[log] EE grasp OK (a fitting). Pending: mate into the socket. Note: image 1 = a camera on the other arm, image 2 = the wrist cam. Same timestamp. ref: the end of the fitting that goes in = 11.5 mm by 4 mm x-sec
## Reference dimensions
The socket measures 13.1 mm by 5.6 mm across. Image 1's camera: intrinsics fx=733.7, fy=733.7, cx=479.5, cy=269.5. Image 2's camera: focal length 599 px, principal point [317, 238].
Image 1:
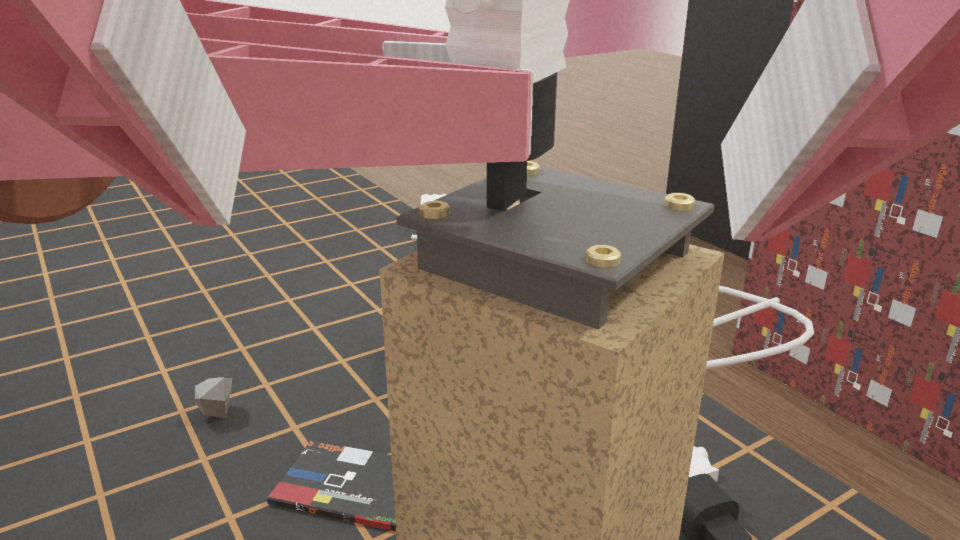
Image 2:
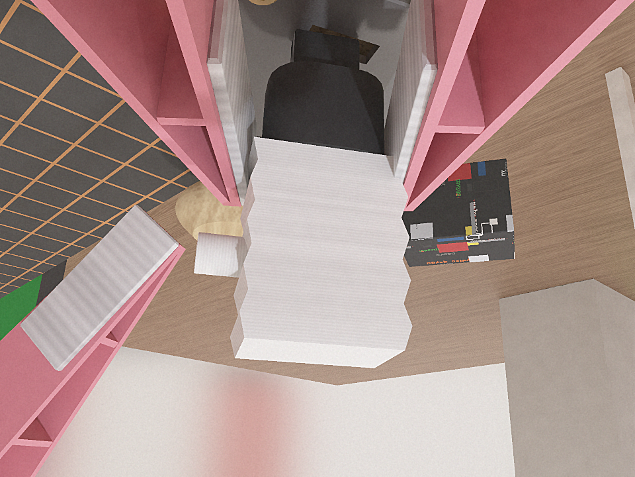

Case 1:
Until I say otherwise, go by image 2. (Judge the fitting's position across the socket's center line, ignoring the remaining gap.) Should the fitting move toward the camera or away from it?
away

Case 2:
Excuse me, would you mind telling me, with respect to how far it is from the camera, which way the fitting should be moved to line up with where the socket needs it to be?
Farther from the camera

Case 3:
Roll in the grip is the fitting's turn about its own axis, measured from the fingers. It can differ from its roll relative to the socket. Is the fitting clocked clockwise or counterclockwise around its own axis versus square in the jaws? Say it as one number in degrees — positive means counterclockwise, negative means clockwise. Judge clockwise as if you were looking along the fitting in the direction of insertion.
-12

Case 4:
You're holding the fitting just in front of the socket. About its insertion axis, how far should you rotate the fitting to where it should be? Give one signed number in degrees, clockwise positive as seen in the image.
+10°

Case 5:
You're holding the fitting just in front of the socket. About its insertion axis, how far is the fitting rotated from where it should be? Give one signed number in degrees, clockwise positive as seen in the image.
-10°

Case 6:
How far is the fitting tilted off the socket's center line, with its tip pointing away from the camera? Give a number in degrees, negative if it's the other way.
0

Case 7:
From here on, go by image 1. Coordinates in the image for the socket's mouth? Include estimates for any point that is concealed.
[514, 197]

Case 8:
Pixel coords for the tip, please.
[506, 201]

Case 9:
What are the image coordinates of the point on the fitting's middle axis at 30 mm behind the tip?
[509, 54]

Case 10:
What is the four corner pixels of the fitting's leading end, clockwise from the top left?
[487, 207], [509, 191], [525, 194], [504, 210]

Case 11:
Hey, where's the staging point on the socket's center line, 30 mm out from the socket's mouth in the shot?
[518, 53]

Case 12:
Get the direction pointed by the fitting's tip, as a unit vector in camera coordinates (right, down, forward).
[0.00, 0.90, 0.43]

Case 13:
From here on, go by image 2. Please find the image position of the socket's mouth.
[340, 45]

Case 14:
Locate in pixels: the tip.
[325, 41]

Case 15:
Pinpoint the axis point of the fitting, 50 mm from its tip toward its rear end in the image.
[316, 314]

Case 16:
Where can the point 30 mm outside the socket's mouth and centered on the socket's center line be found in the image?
[338, 194]

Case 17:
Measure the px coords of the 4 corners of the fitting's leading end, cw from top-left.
[296, 28], [357, 39], [351, 53], [293, 43]

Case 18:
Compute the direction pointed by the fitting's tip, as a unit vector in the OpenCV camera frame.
[0.03, -0.92, 0.38]

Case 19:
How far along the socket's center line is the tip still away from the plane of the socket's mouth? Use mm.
0 mm

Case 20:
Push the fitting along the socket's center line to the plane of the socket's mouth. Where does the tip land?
[325, 40]

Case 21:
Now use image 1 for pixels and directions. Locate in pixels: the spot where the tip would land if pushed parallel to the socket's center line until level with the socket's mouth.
[506, 201]

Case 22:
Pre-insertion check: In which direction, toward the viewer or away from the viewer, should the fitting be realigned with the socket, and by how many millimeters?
Away from the viewer, 3 mm
